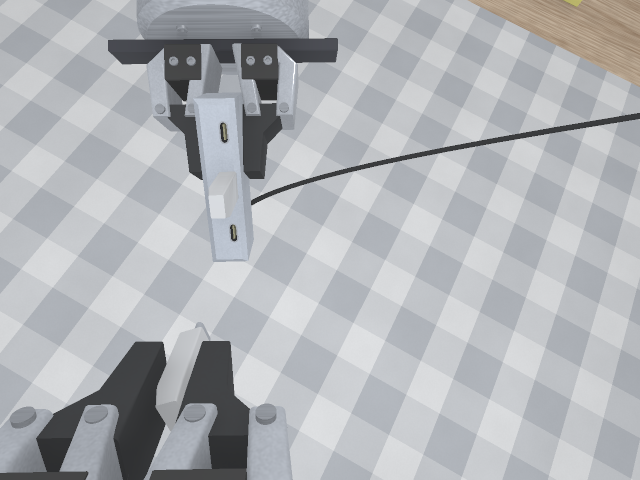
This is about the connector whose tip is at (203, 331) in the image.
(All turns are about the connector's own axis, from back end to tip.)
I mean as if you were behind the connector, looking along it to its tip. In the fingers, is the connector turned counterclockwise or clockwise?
Counterclockwise
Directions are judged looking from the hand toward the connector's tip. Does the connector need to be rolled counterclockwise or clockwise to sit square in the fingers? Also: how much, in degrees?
Clockwise, 19°
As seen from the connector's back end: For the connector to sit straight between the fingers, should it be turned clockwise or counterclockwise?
Clockwise
